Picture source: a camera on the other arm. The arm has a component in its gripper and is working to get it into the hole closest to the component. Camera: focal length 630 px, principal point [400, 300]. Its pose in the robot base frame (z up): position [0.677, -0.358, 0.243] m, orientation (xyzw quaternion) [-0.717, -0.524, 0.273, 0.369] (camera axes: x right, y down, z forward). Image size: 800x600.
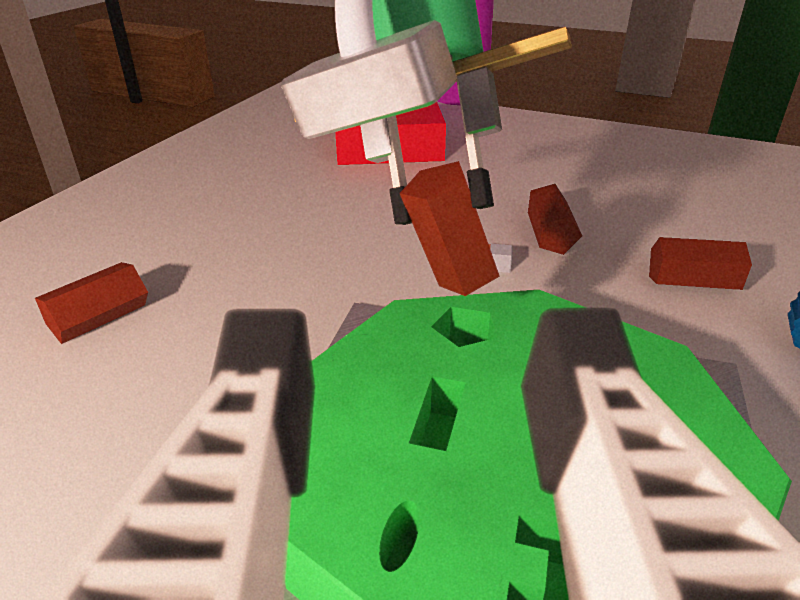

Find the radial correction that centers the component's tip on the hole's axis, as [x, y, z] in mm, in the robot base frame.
[0.9, -1.1, 0.0]
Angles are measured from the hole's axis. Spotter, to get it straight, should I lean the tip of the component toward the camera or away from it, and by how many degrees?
Toward the camera, 4°
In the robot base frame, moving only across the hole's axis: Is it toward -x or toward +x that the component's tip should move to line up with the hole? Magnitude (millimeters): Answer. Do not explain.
+x, 0.9 mm
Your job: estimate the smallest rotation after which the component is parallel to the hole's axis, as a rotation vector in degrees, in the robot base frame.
[-20, 6, 0]
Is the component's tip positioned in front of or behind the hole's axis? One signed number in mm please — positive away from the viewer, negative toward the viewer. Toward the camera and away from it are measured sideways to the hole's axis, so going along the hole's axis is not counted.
1.3
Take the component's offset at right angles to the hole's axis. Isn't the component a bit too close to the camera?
No
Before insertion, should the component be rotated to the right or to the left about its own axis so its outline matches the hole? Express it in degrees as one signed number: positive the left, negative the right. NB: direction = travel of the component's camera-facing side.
2
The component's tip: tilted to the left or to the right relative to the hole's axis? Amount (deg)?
Right, 21 degrees
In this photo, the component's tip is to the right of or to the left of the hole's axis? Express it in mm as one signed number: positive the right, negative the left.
0.6
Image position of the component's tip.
[470, 275]
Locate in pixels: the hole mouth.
[465, 325]
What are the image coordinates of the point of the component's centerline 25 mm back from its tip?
[454, 234]
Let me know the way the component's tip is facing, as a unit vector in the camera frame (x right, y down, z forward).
[0.36, 0.75, 0.55]
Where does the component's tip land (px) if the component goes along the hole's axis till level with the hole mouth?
[466, 324]
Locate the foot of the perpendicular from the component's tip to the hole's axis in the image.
[468, 276]
